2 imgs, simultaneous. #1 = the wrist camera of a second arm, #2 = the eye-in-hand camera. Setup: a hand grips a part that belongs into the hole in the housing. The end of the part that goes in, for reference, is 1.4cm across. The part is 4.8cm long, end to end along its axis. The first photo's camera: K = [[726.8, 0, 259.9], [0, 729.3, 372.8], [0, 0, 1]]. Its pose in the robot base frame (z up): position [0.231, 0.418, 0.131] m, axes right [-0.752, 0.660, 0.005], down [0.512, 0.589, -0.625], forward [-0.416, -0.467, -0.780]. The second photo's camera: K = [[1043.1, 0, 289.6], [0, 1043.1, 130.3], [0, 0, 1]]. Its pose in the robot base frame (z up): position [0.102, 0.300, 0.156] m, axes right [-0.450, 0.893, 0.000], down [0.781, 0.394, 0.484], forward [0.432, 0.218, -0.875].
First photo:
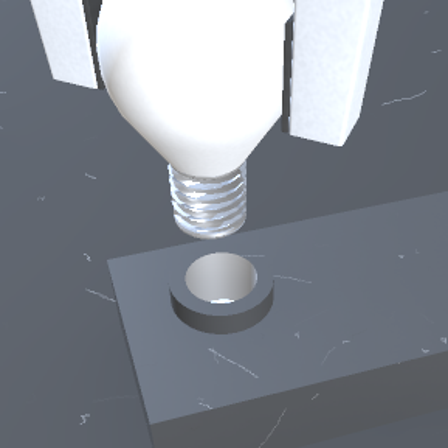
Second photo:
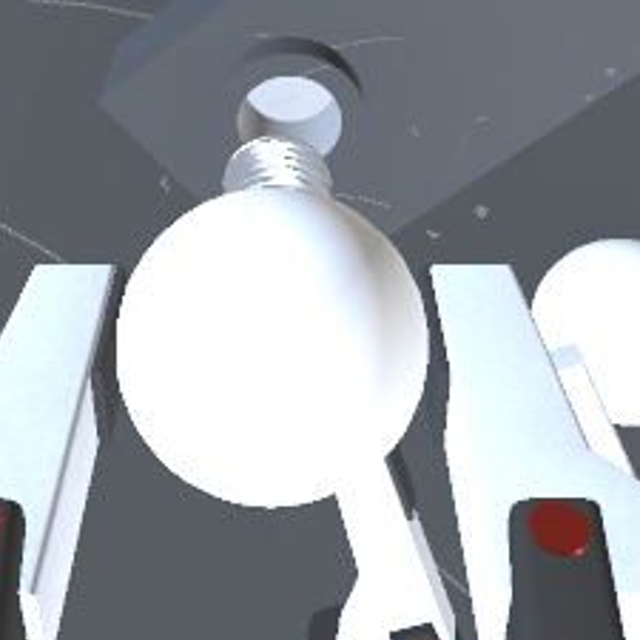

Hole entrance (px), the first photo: (221, 277)
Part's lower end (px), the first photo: (210, 217)
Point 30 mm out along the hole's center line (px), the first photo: (214, 150)
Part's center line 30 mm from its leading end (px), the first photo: (201, 63)
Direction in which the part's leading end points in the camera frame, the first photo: [-0.01, 0.63, 0.77]
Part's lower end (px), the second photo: (277, 179)
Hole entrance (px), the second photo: (289, 123)
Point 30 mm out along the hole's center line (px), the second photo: (289, 246)
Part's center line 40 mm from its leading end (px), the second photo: (270, 395)
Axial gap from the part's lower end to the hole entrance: 15.0 mm
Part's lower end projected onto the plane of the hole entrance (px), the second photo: (278, 123)
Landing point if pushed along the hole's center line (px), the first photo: (213, 275)

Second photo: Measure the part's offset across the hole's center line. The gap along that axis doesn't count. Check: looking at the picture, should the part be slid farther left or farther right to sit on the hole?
Farther right

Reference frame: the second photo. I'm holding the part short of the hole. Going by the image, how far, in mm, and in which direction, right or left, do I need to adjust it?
1.6 mm, right

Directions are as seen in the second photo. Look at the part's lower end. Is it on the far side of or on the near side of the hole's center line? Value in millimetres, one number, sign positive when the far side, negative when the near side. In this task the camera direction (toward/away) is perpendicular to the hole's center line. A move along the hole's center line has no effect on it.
0.1
